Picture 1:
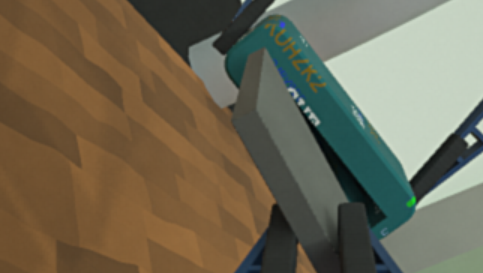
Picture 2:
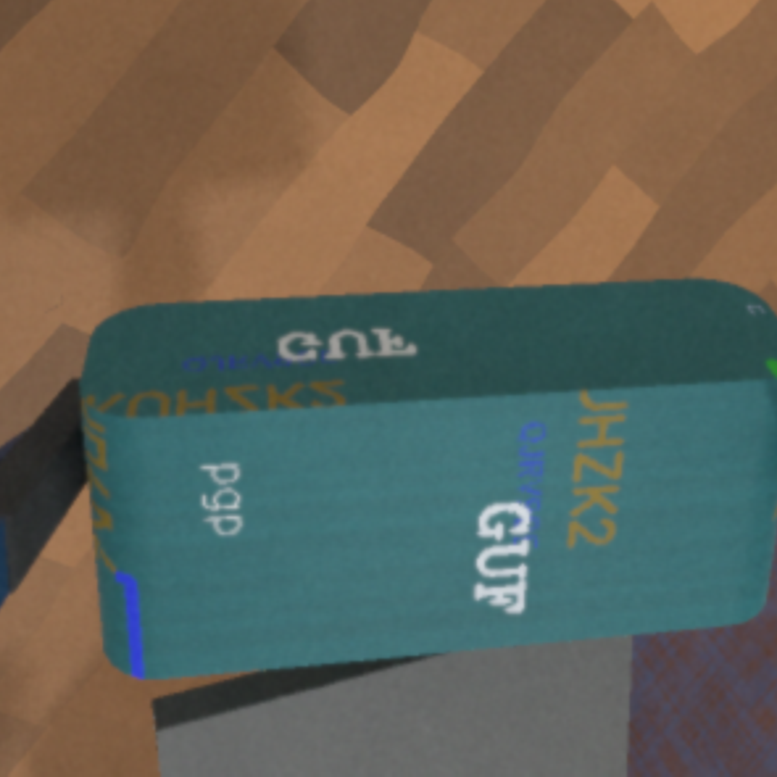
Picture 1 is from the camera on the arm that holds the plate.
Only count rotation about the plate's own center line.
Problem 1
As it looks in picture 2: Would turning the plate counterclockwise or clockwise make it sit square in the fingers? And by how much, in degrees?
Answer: Counterclockwise, 27°

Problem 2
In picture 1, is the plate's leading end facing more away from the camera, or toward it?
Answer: Away

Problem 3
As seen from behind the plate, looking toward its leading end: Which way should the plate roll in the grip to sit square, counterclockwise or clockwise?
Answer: Clockwise

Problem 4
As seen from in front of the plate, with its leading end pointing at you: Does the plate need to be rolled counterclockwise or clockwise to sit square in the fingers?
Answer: Counterclockwise
